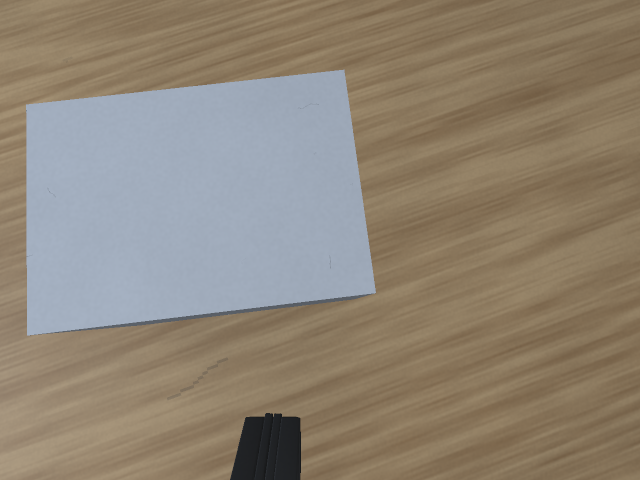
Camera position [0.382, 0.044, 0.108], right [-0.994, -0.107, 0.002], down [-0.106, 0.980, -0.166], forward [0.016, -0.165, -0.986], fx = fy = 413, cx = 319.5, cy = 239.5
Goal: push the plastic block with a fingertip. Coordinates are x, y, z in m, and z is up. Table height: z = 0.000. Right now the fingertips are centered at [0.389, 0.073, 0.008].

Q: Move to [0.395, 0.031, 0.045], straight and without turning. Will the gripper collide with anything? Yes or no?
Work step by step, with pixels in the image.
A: Path of the gripper's tip: [274, 434] to [243, 216]
Height above the table: 0.008 m to 0.045 m
After 0.031 m, a finger hits the plastic block at [250, 307].
Answer: Yes
